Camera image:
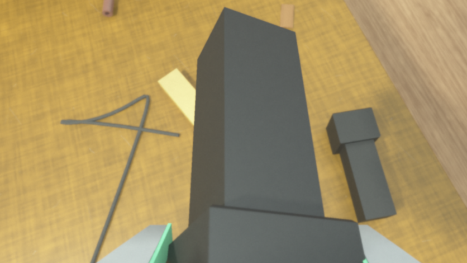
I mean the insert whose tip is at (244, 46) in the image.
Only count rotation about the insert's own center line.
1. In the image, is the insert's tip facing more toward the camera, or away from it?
Away

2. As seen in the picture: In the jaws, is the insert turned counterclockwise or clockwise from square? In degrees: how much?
Clockwise, 27 deg

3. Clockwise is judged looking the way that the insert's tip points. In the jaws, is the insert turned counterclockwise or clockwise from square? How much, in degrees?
Clockwise, 27 deg
